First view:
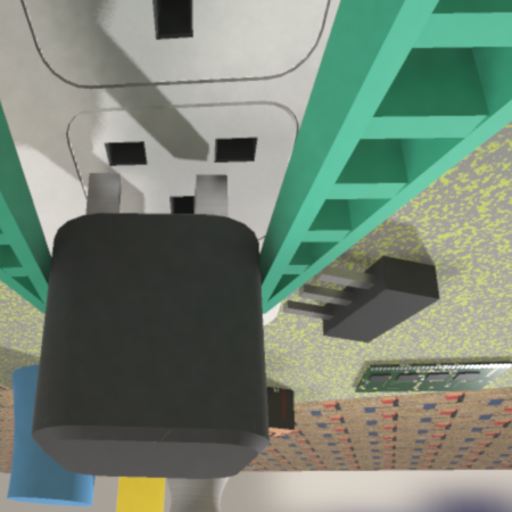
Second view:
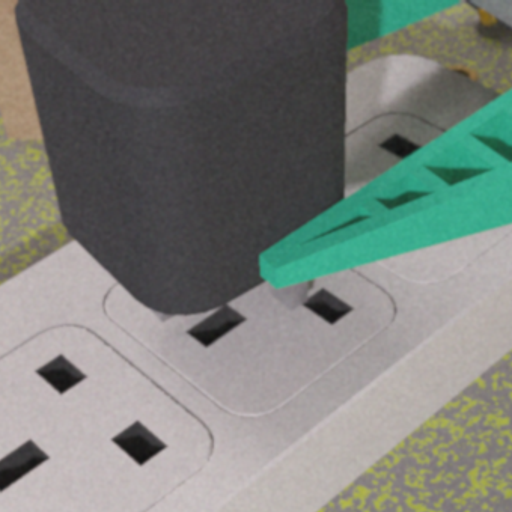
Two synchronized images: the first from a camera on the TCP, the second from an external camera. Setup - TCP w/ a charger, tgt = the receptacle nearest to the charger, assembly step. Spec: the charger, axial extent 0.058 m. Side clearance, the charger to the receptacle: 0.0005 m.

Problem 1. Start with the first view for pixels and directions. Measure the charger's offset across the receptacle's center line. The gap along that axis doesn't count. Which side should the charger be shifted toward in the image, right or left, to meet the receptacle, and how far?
Right, 5 mm
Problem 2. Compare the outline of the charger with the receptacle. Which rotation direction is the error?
Clockwise
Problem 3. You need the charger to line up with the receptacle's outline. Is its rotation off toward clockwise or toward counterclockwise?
It's off toward clockwise.
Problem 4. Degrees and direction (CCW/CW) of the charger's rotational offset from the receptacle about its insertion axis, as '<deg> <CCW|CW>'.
5.2 CW
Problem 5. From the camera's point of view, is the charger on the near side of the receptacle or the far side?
The far side.
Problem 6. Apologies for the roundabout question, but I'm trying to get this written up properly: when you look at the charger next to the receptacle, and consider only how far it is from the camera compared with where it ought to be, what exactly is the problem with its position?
It's too far from the camera
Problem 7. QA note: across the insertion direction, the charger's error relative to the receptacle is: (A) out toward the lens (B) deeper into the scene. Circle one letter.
B
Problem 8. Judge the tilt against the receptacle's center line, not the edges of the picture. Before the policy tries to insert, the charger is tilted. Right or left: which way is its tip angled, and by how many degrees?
Left, 2.0 degrees
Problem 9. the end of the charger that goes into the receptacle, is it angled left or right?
left
